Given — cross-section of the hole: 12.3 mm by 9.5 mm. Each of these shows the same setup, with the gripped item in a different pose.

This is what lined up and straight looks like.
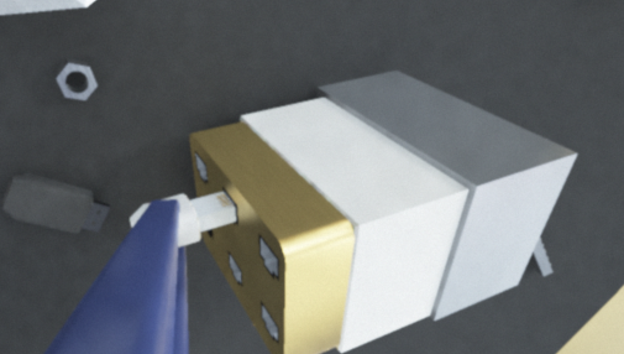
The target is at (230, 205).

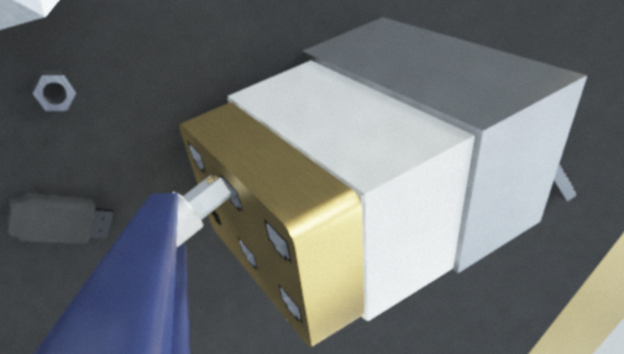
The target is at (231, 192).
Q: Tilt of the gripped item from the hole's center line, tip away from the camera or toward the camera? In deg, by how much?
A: Toward, 3 deg
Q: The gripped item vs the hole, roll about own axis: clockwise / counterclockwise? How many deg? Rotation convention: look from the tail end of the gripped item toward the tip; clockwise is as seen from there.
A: Counterclockwise, 22 deg
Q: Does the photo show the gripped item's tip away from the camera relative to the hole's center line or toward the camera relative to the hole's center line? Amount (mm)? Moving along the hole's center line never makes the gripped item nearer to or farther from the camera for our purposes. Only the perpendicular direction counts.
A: Away, 2.0 mm
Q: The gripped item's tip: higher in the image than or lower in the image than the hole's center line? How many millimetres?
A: Higher, 4.9 mm
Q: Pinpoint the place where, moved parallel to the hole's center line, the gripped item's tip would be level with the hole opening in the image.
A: (224, 181)
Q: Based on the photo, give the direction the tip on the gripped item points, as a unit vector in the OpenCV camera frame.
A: [0.76, -0.62, 0.17]
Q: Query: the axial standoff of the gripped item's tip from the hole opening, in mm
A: 1.7 mm

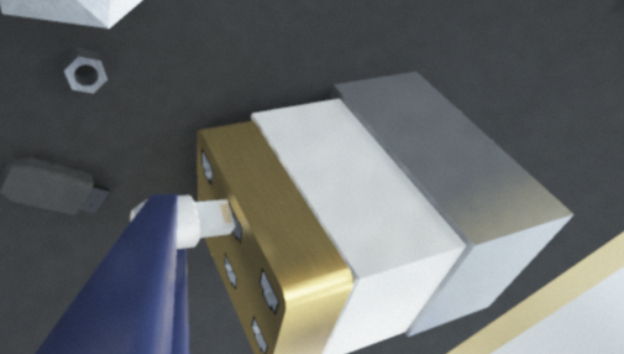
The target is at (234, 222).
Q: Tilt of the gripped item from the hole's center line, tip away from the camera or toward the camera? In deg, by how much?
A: Away, 8 deg
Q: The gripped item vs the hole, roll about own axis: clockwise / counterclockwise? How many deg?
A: Clockwise, 18 deg
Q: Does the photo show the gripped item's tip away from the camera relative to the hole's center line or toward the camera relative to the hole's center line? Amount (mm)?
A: Away, 2.4 mm
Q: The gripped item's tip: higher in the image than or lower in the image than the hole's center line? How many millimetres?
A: Higher, 2.7 mm
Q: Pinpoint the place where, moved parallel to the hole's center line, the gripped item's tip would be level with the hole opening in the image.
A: (231, 216)
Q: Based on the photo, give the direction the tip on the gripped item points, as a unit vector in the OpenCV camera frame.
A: [0.89, -0.12, 0.44]
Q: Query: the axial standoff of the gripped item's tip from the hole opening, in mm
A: 1.0 mm

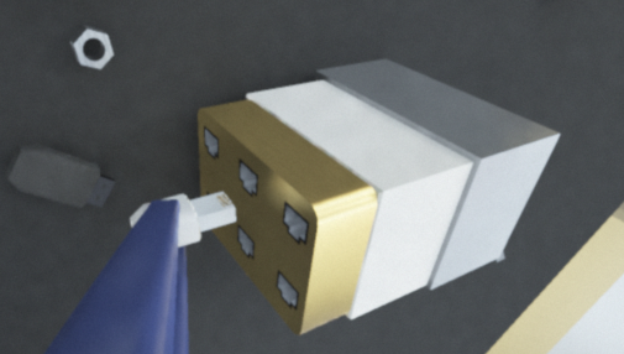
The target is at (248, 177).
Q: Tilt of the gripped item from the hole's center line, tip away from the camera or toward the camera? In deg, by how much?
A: Toward, 6 deg
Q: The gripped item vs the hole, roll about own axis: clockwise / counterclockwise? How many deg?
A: Counterclockwise, 2 deg
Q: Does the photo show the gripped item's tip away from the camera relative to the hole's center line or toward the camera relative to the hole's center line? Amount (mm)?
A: Toward, 0.8 mm
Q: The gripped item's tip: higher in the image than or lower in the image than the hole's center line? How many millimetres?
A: Lower, 8.7 mm
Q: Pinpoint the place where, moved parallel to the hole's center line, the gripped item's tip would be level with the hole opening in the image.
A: (254, 198)
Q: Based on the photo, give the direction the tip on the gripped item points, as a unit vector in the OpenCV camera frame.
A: [0.91, -0.28, 0.31]
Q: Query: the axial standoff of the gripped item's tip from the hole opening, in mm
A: 11.0 mm

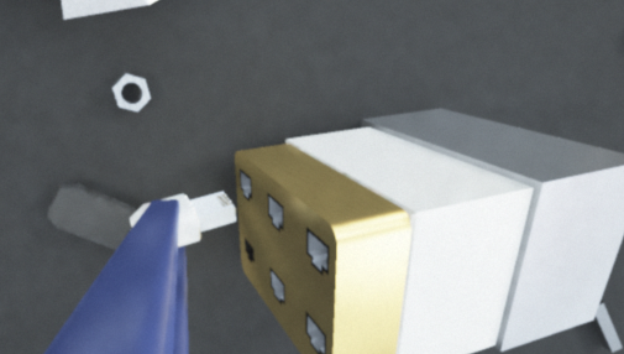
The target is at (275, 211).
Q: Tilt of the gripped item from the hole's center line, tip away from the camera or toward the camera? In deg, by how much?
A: Away, 1 deg
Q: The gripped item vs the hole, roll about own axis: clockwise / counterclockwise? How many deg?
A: Clockwise, 11 deg
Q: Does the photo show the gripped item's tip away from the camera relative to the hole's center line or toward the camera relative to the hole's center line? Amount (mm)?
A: Away, 10.5 mm
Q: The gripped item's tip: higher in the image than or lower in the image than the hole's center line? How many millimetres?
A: Higher, 5.1 mm
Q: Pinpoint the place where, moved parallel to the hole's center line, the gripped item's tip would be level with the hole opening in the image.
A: (263, 199)
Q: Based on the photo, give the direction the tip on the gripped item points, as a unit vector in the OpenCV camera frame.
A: [0.91, -0.28, 0.31]
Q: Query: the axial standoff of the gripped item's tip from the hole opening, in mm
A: 13.9 mm

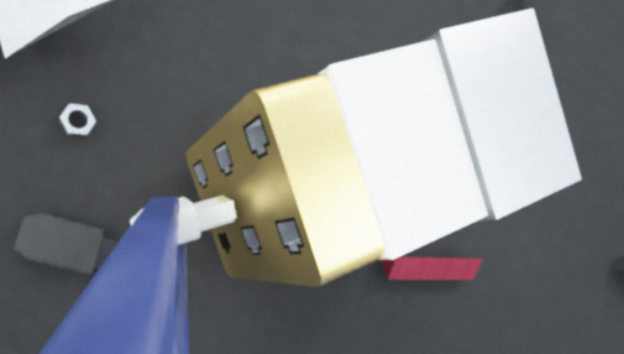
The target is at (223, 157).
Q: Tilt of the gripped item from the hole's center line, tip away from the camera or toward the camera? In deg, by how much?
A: Toward, 4 deg
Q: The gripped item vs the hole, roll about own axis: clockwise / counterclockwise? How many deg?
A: Clockwise, 16 deg
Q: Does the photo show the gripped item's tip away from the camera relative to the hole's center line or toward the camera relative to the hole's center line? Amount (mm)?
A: Toward, 0.2 mm
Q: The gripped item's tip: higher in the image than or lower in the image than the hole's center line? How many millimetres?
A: Lower, 18.2 mm
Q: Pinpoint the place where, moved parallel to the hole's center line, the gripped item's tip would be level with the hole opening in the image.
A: (238, 203)
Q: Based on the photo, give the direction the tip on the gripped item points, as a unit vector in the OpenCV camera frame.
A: [0.91, -0.28, 0.31]
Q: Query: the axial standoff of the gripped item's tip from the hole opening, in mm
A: 3.6 mm

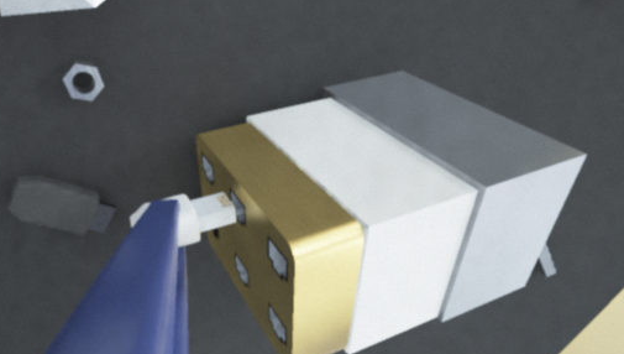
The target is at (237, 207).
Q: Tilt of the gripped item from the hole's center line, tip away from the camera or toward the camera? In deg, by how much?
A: 0 deg
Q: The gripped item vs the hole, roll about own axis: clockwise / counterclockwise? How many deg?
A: 0 deg
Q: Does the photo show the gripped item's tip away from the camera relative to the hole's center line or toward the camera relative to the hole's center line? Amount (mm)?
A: Away, 1.4 mm
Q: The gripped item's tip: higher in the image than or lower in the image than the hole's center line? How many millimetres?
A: Higher, 0.9 mm
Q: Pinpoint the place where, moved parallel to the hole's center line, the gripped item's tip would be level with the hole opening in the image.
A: (236, 205)
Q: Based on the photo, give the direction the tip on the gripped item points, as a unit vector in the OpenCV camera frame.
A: [0.91, -0.27, 0.30]
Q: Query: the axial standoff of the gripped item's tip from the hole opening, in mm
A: 2.5 mm

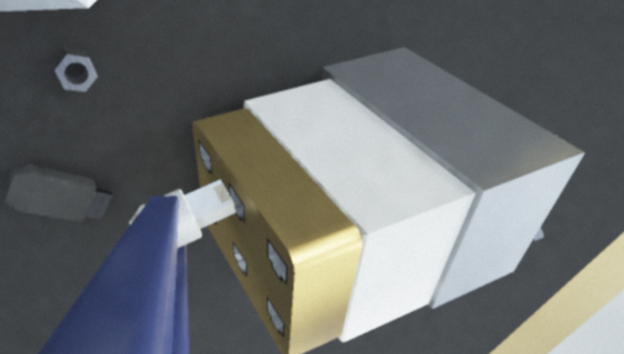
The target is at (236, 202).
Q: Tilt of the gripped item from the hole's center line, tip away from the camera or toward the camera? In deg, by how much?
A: Toward, 7 deg
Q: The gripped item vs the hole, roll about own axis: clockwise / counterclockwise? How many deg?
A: Clockwise, 13 deg
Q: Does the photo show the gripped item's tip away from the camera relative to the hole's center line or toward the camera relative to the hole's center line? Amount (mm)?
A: Toward, 2.5 mm
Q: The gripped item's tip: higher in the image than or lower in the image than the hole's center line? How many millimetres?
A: Higher, 3.3 mm
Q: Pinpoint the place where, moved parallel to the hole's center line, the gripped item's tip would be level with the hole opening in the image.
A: (235, 193)
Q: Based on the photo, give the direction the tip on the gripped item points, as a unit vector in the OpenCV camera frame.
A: [0.90, -0.42, 0.15]
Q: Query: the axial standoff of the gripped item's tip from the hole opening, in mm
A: 3.1 mm
